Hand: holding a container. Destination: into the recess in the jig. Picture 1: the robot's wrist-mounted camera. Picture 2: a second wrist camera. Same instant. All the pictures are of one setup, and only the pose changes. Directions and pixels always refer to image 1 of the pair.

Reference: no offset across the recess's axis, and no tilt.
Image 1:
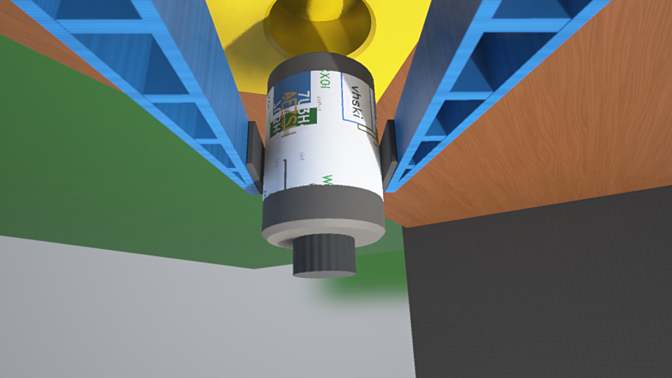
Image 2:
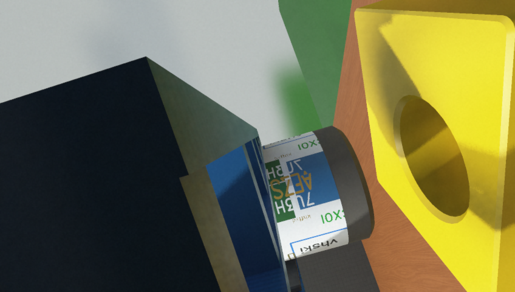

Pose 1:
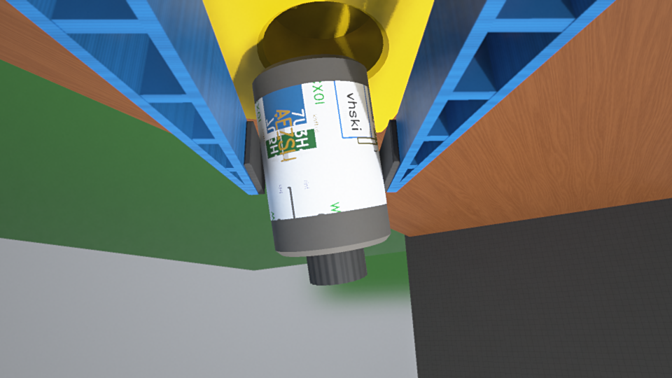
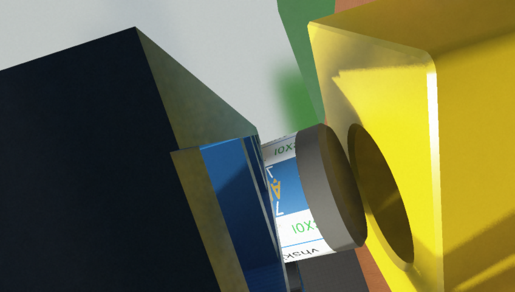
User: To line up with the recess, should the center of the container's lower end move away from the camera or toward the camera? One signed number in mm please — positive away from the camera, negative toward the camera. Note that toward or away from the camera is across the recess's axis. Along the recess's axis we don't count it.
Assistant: -4.4
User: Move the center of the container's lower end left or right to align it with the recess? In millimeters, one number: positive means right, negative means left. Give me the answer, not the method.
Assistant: 5.4
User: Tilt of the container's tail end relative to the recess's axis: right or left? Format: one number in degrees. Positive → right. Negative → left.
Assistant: 7
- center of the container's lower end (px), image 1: [309, 76]
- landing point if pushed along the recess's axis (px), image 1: [309, 61]

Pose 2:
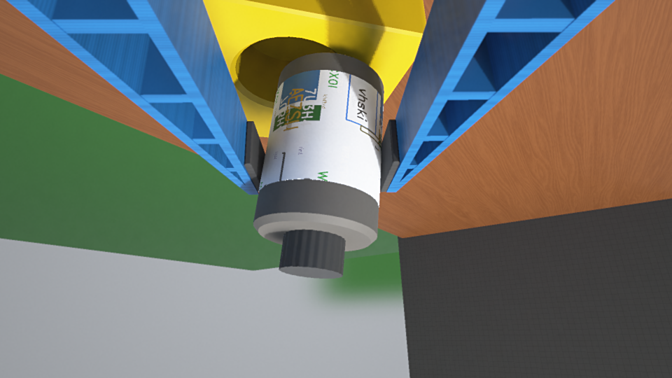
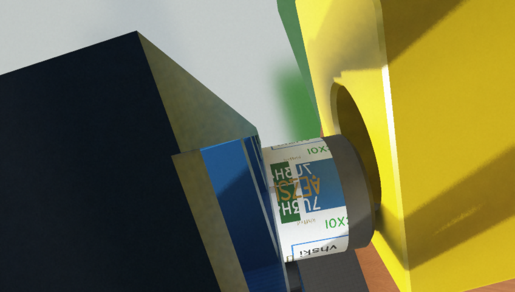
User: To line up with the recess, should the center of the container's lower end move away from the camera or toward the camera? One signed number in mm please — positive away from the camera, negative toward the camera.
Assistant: -0.5
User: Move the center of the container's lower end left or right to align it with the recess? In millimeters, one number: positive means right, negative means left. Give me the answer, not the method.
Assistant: -16.8
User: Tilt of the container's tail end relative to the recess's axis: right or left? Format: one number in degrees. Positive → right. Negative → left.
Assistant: -7
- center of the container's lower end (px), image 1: [331, 86]
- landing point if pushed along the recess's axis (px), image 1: [331, 80]

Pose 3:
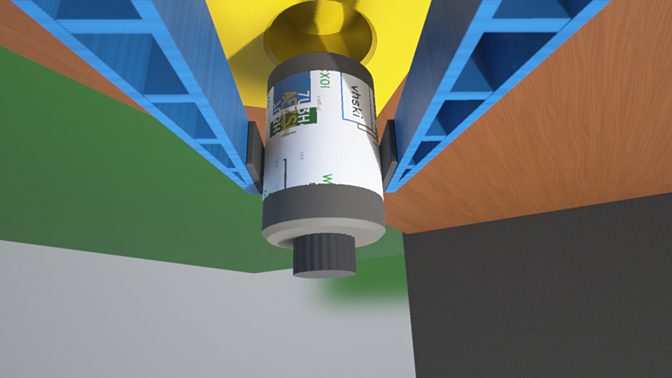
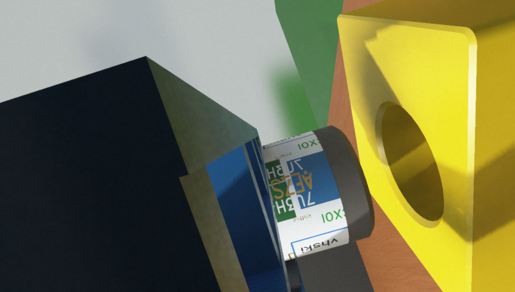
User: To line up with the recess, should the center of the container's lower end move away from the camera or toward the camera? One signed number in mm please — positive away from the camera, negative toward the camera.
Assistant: 0.5
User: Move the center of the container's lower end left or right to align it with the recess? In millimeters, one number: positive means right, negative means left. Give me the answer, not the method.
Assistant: 0.2
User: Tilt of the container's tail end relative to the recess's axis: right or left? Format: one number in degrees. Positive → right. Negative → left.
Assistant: 0
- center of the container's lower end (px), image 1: [320, 84]
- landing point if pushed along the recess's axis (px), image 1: [320, 45]
